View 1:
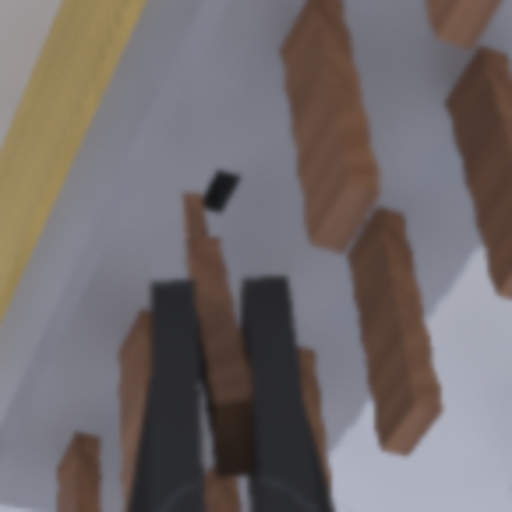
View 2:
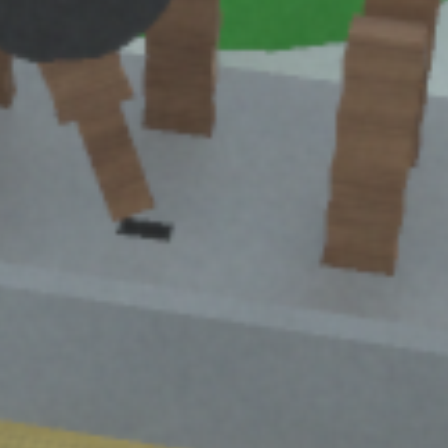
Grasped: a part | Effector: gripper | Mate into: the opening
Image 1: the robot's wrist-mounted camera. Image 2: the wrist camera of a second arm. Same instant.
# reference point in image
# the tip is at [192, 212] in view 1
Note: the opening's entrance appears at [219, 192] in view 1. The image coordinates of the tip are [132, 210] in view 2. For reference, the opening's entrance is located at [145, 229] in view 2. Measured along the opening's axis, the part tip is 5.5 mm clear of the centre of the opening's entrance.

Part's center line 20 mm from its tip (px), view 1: [209, 302]
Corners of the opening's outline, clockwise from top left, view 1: [218, 170], [240, 176], [220, 212], [198, 206]
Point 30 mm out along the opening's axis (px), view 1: [237, 399]
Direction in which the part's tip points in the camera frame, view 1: [-0.10, -0.50, 0.86]
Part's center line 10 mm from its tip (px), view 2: [106, 136]
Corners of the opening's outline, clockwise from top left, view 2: [123, 218], [172, 225], [167, 240], [118, 233]
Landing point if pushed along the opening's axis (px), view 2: [131, 250]
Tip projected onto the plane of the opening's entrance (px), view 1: [189, 178]
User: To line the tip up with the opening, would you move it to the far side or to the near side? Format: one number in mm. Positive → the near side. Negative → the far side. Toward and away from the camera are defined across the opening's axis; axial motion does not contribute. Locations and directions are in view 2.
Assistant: -3.6
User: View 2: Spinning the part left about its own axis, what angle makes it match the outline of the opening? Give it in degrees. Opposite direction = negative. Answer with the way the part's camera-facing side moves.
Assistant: 23
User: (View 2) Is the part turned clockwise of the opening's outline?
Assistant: No.
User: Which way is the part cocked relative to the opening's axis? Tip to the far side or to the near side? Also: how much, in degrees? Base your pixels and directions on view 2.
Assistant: Far side, 1°
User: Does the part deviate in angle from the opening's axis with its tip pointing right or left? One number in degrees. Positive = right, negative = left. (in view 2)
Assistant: 17
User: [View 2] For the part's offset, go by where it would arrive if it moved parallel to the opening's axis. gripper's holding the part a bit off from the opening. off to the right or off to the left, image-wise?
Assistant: to the left
